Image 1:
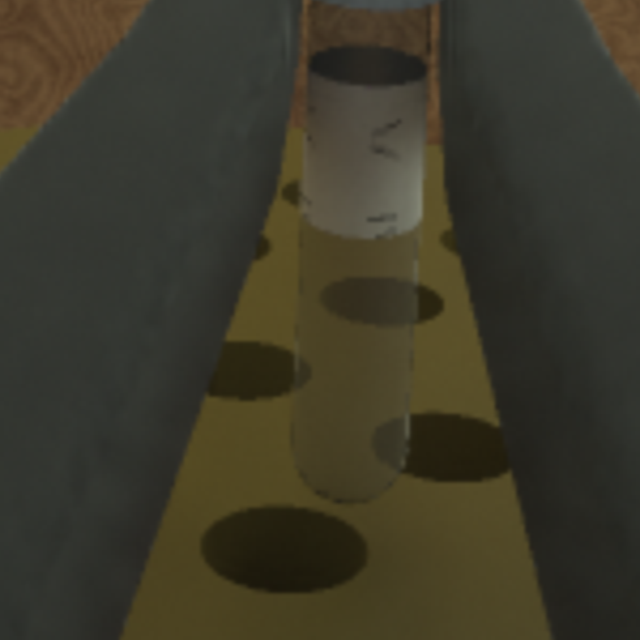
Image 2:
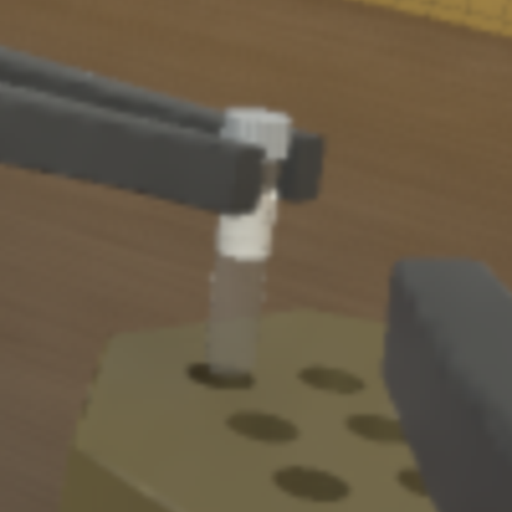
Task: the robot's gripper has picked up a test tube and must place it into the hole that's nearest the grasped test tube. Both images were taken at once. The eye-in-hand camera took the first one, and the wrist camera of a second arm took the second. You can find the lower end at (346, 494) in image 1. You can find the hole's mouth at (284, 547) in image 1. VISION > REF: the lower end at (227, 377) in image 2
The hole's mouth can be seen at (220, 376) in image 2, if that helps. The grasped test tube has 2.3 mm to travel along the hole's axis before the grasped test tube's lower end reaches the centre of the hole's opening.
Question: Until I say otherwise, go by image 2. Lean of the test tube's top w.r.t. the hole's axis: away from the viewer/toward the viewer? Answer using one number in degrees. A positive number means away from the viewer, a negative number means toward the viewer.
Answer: 2.2

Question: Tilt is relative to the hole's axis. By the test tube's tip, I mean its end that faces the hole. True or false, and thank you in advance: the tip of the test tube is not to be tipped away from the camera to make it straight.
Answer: False

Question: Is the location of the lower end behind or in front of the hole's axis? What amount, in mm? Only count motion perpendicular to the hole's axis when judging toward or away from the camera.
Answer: In front, 6 mm

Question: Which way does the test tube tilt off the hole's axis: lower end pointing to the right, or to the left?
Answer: Right

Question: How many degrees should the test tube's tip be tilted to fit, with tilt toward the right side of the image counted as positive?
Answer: -3.6°
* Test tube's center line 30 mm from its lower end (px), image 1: (365, 114)
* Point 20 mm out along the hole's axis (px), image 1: (296, 283)
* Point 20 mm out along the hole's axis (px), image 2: (240, 269)
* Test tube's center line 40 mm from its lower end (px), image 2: (254, 150)
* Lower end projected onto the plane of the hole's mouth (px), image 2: (224, 389)
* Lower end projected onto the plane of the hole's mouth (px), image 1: (345, 523)
